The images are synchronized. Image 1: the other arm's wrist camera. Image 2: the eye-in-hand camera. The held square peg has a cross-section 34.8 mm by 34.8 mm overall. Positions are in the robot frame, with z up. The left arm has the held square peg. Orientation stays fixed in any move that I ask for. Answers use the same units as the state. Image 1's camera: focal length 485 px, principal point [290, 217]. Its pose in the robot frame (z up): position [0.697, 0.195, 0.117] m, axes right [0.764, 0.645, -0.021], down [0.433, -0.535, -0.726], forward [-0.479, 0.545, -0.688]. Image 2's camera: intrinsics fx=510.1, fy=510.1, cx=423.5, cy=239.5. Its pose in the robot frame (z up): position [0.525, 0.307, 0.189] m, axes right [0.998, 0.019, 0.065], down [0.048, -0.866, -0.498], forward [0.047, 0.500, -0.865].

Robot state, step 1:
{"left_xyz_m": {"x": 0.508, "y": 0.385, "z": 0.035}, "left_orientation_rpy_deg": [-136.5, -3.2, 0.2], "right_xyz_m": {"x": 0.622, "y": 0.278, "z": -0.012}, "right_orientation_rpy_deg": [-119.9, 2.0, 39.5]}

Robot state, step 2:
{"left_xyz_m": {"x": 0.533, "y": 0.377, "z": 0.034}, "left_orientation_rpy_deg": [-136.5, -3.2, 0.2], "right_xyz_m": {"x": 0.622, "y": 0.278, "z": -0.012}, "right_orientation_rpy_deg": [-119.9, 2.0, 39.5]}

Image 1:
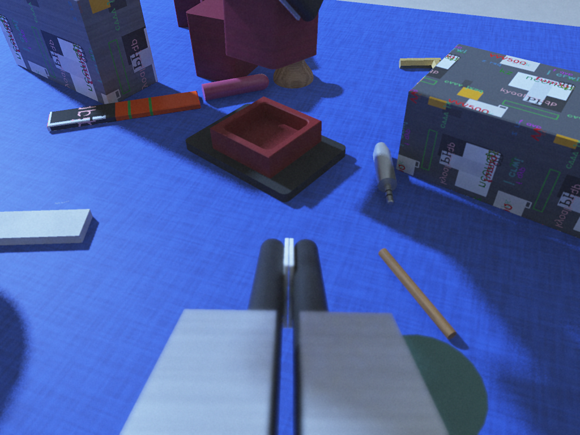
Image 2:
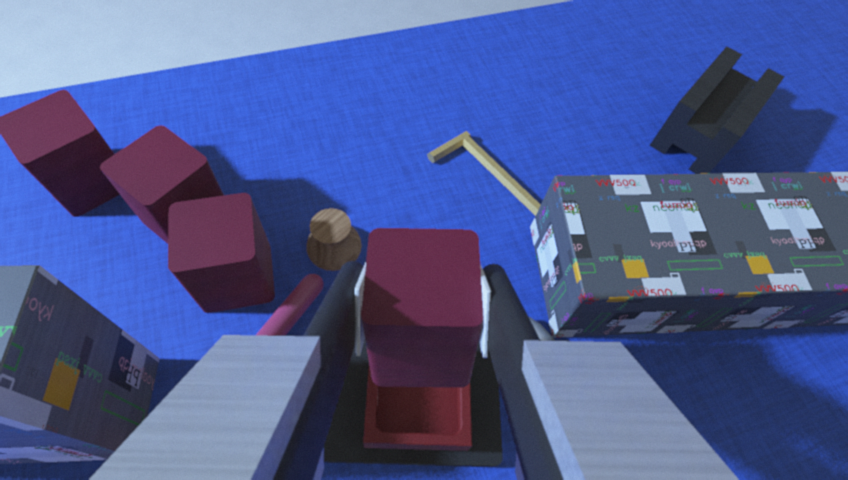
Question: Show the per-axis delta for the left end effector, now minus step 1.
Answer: {"x": 0.025, "y": -0.008, "z": -0.001}

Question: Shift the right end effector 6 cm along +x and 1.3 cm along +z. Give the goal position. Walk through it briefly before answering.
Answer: Now at {"x": 0.622, "y": 0.278, "z": -0.012}
Move by {"x": 0.060, "y": 0.000, "z": 0.013}
x: 0.622 + 0.060 = 0.682
y: 0.278 + 0.000 = 0.278
z: -0.012 + 0.013 = 0.001
Answer: {"x": 0.682, "y": 0.278, "z": 0.001}
